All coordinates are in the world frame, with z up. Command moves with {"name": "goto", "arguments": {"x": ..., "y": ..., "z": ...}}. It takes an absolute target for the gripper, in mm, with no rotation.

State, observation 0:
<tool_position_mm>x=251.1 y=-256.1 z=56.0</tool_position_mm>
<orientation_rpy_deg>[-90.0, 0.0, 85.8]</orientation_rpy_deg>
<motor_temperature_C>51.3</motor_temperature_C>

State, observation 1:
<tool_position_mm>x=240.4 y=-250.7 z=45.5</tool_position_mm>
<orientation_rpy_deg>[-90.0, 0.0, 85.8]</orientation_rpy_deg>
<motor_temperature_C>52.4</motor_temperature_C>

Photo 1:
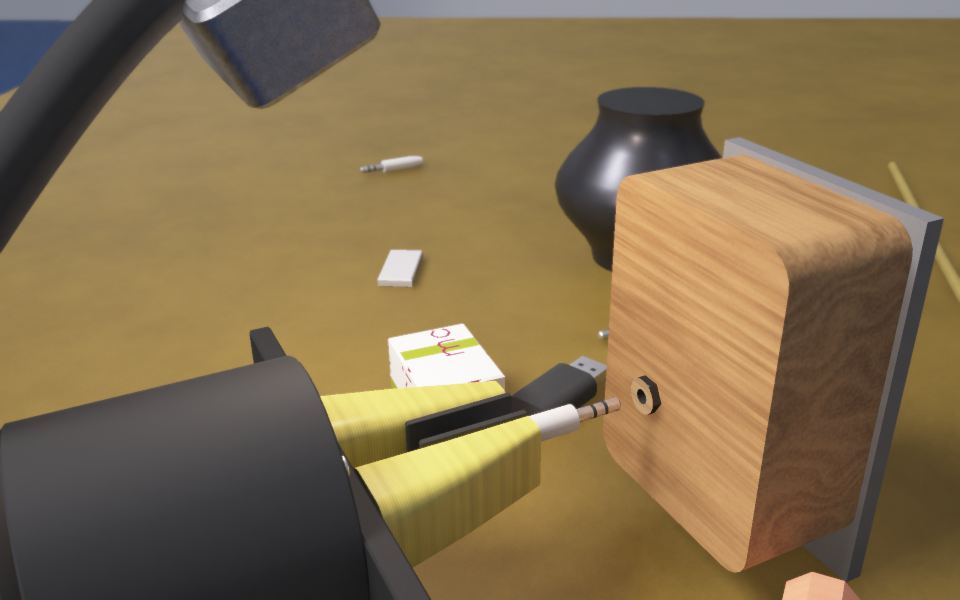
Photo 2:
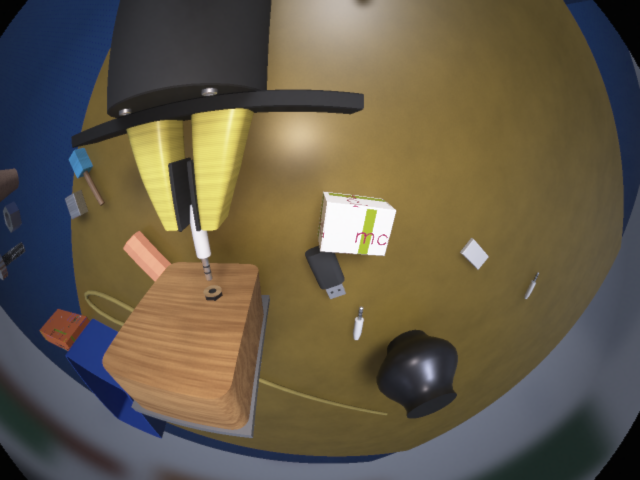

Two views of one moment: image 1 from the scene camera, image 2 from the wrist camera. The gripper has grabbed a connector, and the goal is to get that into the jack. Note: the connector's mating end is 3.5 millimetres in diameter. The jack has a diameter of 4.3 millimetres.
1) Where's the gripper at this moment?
x=240.4 y=-250.7 z=45.5
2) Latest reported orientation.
[-90.0, 0.0, 85.8]
